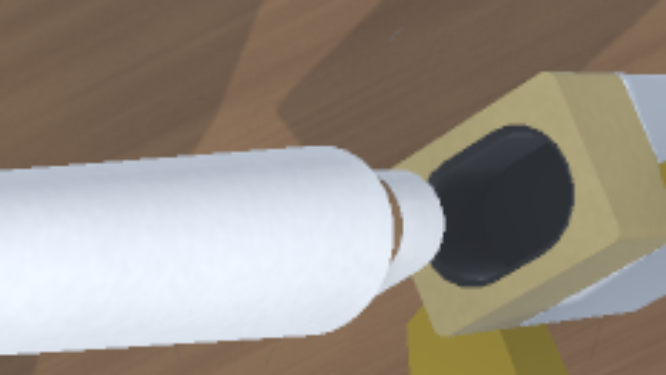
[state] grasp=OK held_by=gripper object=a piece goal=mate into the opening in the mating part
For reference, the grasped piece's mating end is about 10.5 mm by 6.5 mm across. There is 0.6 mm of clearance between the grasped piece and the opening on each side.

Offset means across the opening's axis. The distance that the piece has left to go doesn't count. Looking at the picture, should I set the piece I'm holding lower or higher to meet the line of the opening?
higher
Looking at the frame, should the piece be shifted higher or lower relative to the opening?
Higher
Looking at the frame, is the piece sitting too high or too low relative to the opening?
Too low
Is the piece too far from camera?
Yes
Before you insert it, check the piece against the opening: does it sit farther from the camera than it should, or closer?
Farther
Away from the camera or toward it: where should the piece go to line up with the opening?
Toward it
